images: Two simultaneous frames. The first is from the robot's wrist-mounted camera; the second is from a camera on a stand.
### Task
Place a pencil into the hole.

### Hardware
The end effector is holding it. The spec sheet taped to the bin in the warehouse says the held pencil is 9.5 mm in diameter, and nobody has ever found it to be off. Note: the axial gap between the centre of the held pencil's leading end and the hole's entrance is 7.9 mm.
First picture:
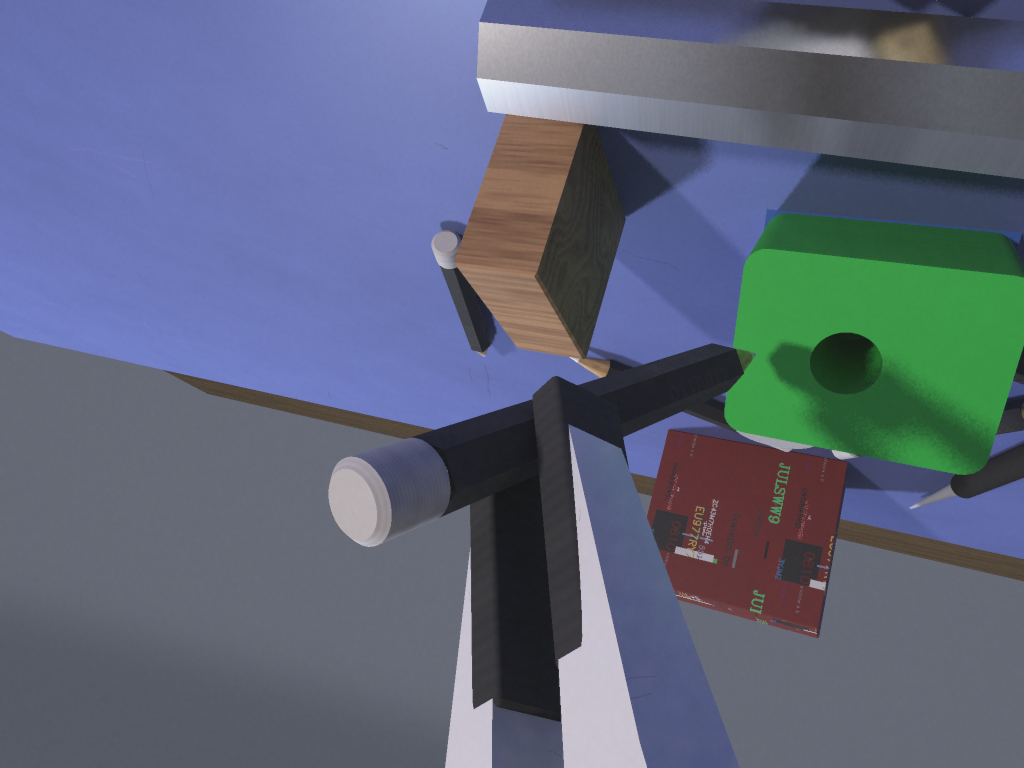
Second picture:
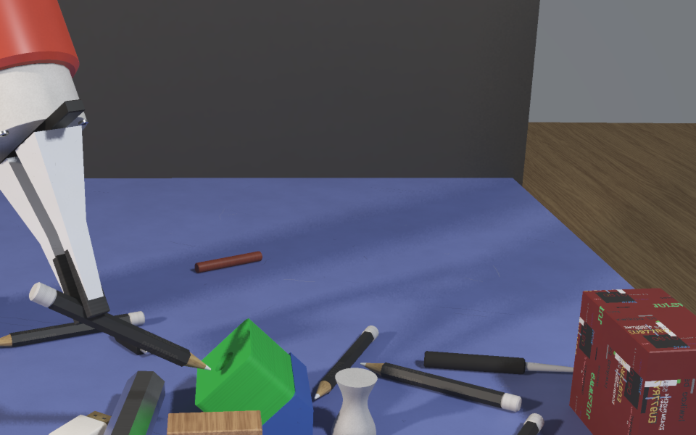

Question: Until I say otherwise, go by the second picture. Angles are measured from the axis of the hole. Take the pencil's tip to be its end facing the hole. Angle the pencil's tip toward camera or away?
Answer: toward

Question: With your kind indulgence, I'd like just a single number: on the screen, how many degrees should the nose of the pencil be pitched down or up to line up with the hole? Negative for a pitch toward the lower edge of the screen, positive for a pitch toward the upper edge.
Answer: -15°

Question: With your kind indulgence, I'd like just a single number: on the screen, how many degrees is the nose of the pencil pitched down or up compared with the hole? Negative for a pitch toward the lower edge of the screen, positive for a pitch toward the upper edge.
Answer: +15°

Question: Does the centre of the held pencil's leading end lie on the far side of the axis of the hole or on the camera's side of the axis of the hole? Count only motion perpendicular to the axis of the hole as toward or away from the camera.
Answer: camera's side

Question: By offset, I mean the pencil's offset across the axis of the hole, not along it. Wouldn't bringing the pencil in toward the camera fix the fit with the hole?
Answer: No
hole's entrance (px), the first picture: (845,363)
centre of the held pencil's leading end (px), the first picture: (753,354)
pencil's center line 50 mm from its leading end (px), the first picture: (627,401)
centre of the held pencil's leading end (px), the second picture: (210,369)
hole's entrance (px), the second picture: (224,361)
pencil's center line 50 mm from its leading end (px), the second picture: (130,333)
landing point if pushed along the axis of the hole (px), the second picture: (221,378)
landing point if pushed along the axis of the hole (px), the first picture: (759,341)
